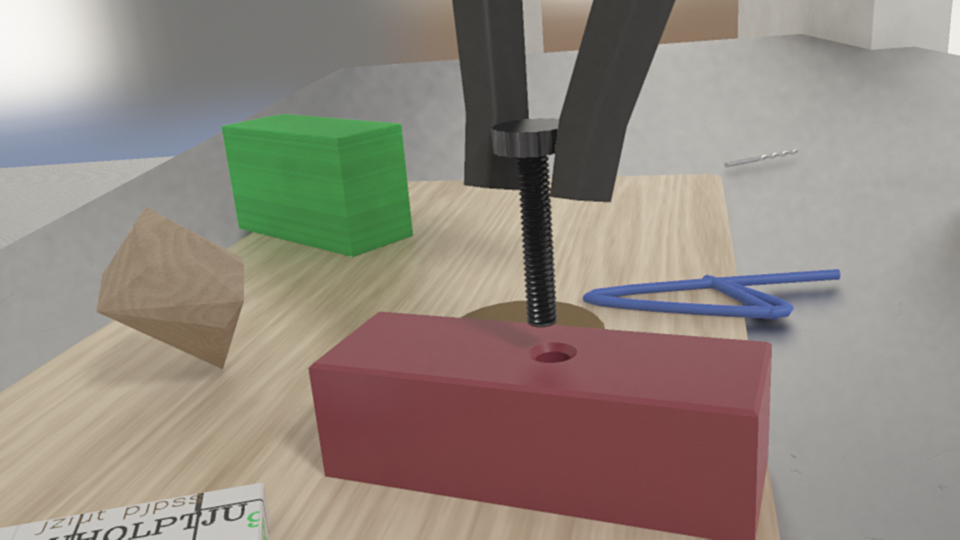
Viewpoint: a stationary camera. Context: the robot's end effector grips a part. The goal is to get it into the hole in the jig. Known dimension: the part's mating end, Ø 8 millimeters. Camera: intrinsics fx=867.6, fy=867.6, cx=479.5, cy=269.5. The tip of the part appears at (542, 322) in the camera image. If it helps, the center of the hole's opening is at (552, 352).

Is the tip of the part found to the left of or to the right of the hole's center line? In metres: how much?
left, 0.0021 m
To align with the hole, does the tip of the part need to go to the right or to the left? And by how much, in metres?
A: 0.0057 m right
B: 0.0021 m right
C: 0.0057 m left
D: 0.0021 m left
B
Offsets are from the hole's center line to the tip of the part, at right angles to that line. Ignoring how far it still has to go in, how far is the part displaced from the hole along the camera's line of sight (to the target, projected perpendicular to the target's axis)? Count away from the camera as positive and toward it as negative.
+2.0 mm
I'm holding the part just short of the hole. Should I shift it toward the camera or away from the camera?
I should shift it toward the camera.
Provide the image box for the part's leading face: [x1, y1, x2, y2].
[527, 316, 557, 327]
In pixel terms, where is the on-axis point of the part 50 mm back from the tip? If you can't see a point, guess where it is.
(531, 126)
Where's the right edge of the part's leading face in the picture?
(557, 321)
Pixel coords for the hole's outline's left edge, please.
(534, 353)
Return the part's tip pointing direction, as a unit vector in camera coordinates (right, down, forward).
[0.08, 0.94, 0.32]
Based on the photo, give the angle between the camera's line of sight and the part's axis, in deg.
68°
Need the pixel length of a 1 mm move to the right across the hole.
3.9
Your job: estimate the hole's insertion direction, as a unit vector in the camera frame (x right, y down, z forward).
[0.08, 0.94, 0.32]
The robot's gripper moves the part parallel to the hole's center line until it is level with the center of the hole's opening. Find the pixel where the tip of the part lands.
(543, 349)
